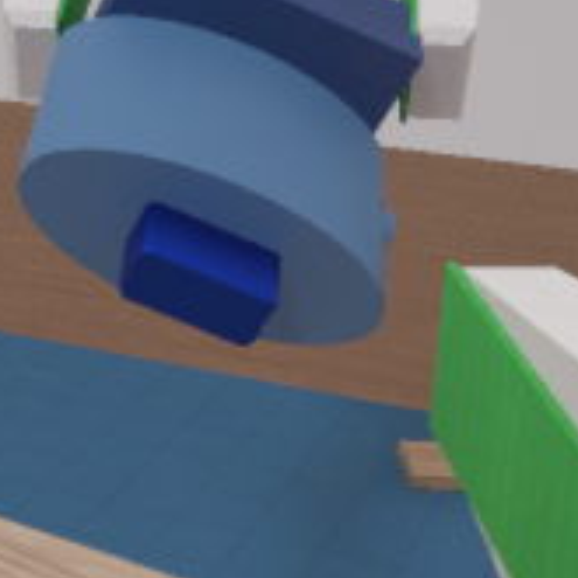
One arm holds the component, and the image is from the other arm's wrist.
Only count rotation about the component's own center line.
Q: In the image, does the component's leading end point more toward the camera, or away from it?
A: Toward
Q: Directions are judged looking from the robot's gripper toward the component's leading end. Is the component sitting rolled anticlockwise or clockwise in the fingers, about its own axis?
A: Anticlockwise
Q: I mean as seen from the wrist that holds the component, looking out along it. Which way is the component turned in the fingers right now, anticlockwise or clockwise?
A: Anticlockwise
